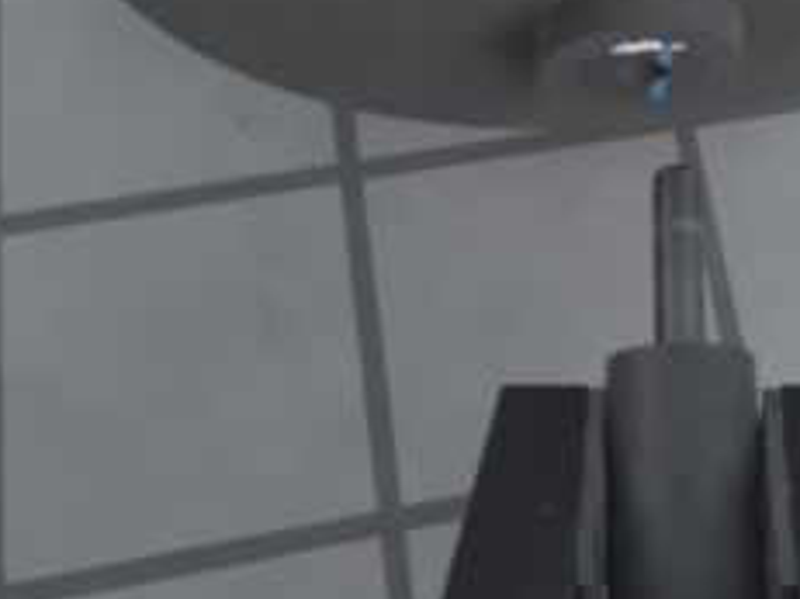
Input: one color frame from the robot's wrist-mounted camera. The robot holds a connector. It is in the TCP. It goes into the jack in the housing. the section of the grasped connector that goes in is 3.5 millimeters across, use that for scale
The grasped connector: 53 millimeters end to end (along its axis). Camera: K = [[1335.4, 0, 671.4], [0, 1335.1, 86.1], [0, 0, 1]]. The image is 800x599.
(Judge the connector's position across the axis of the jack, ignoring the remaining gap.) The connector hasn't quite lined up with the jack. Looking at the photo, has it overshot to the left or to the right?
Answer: It has overshot to the right.
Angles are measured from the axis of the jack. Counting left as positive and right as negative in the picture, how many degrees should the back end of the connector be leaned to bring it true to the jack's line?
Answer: -3°
